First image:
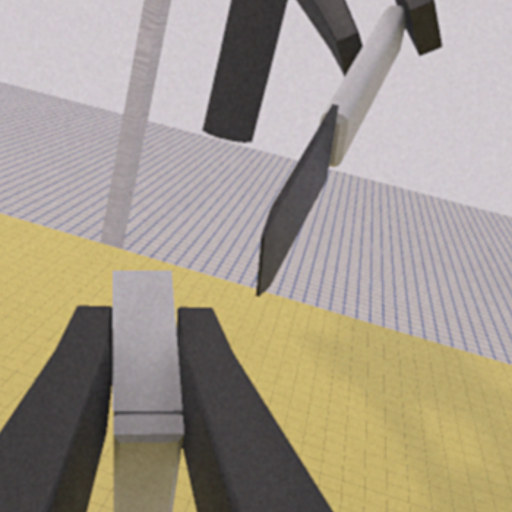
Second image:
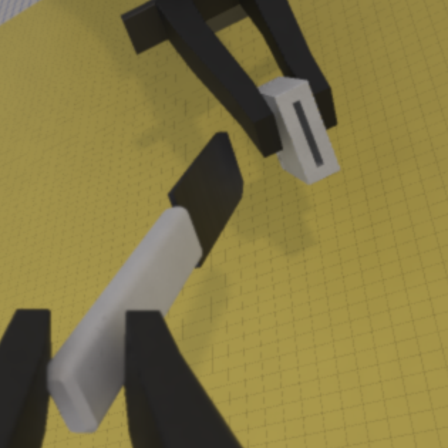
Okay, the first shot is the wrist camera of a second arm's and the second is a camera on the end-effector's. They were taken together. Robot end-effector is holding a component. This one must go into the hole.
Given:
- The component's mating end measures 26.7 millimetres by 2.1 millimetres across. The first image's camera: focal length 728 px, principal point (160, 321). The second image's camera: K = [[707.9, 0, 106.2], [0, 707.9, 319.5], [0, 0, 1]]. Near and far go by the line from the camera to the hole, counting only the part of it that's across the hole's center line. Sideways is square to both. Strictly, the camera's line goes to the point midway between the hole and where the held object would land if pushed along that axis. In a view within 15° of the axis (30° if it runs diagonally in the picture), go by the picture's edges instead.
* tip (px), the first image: (259, 267)
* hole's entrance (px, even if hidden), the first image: (139, 321)
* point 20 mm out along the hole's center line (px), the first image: (137, 264)
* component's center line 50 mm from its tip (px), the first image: (317, 165)
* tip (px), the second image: (234, 157)
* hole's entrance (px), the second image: (308, 134)
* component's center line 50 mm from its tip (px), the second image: (196, 214)
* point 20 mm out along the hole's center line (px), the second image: (324, 140)
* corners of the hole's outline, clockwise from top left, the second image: (292, 103), (299, 99), (324, 164), (317, 167)
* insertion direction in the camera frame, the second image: [-0.02, -0.36, 0.93]
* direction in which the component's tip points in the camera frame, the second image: [0.39, -0.54, 0.74]
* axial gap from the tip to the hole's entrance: 11.7 mm
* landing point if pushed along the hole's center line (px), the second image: (229, 153)
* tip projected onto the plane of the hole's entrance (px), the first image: (266, 302)
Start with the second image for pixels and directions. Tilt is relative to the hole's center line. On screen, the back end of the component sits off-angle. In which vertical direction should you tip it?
Up
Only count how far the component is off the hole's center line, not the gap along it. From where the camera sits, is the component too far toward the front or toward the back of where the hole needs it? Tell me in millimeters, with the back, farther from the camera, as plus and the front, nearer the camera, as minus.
-24.4 mm
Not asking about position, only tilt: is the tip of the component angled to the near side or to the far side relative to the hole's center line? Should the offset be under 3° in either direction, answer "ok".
far side
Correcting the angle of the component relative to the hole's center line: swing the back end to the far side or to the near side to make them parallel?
far side
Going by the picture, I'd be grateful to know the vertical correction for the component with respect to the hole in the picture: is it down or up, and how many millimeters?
Up, 20.4 mm
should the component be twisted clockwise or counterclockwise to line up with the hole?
counterclockwise
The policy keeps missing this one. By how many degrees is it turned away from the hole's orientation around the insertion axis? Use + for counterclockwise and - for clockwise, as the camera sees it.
-5°
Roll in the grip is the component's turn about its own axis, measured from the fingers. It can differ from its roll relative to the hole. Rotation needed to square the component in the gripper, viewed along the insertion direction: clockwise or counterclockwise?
Clockwise
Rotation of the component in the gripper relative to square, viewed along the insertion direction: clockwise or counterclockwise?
Counterclockwise
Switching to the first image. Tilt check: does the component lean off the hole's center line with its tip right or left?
left
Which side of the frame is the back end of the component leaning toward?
Right
